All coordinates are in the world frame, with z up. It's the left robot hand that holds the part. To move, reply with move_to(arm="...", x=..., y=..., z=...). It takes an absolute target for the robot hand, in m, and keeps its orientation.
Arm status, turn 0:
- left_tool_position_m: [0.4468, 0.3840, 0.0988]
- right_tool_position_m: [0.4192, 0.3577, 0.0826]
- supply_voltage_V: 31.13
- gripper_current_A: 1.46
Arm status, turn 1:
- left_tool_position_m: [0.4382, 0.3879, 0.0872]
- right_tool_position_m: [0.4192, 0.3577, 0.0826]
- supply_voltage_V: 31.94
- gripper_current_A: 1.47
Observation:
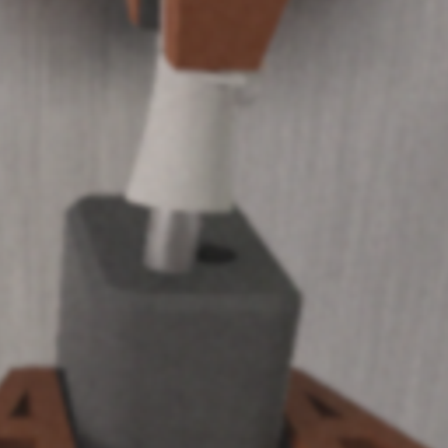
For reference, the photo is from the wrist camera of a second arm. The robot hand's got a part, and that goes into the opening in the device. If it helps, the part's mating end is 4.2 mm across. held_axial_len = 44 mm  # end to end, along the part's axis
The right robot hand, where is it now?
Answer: [0.4192, 0.3577, 0.0826]
